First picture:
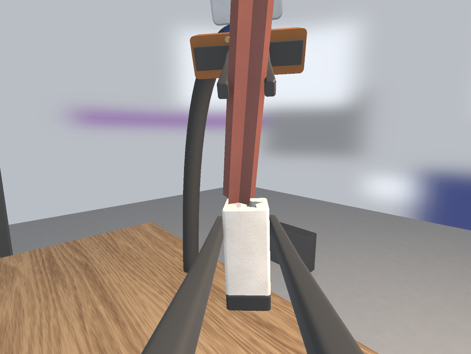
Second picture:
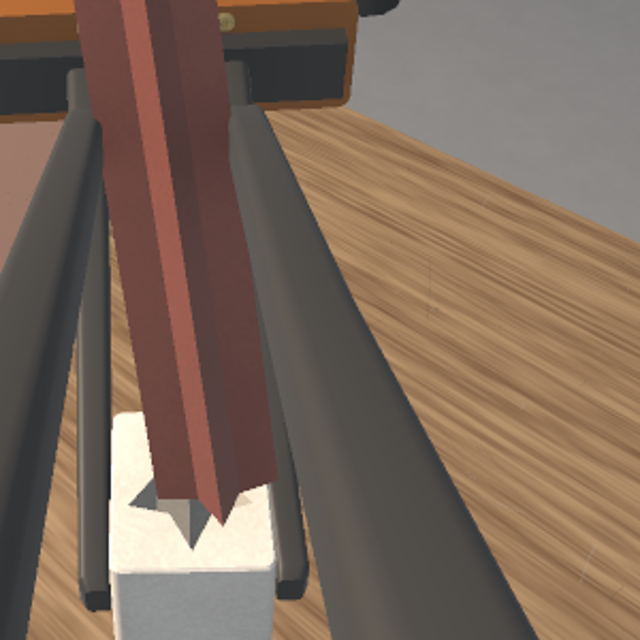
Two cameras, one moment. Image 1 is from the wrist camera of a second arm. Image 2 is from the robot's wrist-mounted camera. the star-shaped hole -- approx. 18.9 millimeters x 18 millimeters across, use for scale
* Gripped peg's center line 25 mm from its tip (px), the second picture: [195, 335]
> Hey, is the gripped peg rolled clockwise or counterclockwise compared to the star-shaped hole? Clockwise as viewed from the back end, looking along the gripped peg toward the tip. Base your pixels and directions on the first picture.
Counterclockwise
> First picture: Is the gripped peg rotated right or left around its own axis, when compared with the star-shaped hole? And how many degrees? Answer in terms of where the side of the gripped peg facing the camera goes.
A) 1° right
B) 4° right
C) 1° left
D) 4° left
B
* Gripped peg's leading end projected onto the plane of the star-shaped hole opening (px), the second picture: [215, 486]
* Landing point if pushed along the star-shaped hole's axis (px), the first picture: [238, 203]
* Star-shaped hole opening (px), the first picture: [246, 203]
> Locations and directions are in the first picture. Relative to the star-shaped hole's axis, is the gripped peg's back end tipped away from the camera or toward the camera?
Toward
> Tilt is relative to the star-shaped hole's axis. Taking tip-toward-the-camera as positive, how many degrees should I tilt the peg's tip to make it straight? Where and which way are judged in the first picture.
14 degrees
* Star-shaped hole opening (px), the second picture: [189, 484]
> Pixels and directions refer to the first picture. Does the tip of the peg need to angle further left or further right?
Further right
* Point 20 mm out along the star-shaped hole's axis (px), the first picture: [244, 168]
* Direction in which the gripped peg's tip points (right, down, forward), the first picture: [-0.06, 0.92, 0.38]
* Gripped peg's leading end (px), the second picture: [215, 473]
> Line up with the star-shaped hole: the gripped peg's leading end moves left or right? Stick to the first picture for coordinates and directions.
Right
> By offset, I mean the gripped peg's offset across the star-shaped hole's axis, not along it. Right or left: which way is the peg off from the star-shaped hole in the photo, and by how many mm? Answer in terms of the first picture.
Left, 3.9 mm
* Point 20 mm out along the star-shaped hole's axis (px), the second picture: [188, 401]
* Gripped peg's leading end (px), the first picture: [238, 198]
